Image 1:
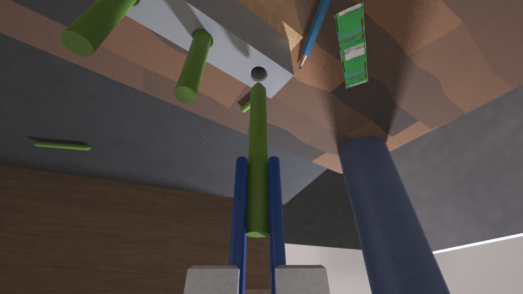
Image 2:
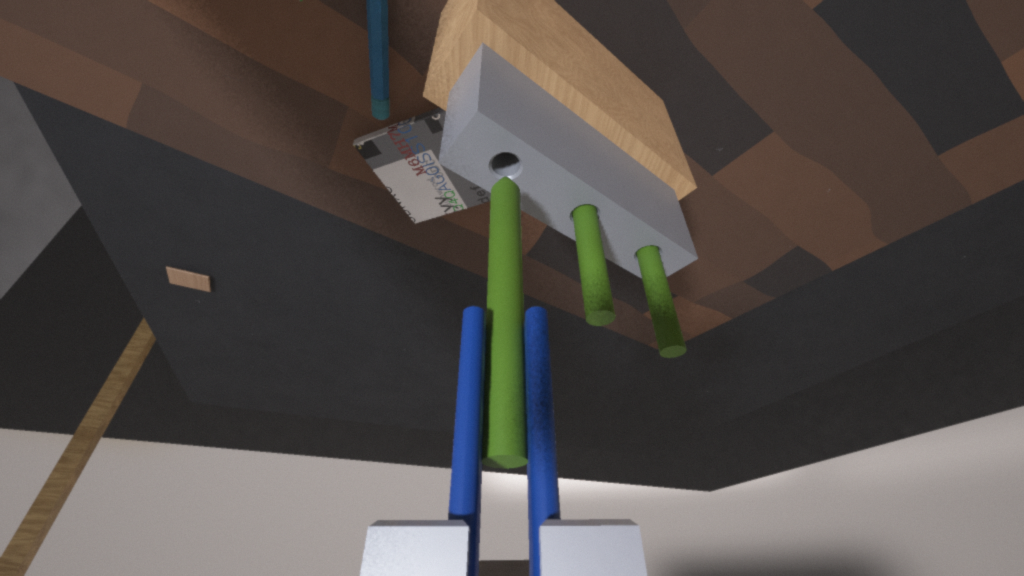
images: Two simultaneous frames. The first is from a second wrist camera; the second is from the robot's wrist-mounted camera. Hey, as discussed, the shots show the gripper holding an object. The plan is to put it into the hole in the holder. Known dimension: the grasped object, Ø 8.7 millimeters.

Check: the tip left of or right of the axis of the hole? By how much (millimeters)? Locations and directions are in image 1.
Right, 0.1 mm
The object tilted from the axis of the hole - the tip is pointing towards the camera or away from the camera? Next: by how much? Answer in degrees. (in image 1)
Towards, 1.5°
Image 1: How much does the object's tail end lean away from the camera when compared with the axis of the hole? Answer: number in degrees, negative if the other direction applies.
+1.5
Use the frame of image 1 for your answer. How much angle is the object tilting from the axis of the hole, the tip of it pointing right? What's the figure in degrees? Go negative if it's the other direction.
+0.1
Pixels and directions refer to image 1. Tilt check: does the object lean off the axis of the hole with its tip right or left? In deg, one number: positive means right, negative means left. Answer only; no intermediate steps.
+0.1
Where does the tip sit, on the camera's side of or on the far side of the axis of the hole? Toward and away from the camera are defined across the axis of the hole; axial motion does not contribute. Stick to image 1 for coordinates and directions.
Far side
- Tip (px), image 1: x=258, y=84
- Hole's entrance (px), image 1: x=258, y=74
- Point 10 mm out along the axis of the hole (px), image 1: x=258, y=84
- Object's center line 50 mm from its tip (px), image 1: x=258, y=159
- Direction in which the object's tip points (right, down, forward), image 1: [0.00, -0.82, 0.57]
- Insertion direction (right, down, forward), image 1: [-0.01, -0.81, 0.59]
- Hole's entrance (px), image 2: x=505, y=166
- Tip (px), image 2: x=505, y=180
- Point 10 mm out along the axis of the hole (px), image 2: x=505, y=187
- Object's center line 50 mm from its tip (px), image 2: x=505, y=319
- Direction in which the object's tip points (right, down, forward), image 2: [-0.01, -0.79, 0.61]
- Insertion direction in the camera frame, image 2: [-0.01, -0.81, 0.59]
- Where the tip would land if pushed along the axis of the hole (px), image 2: x=505, y=163
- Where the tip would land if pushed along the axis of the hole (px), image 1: x=258, y=75
